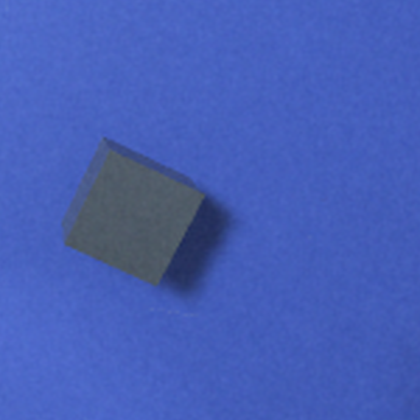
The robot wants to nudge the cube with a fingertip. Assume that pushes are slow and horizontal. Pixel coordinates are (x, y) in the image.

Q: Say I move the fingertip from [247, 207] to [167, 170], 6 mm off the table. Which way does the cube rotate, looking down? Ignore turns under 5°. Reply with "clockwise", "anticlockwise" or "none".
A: anticlockwise
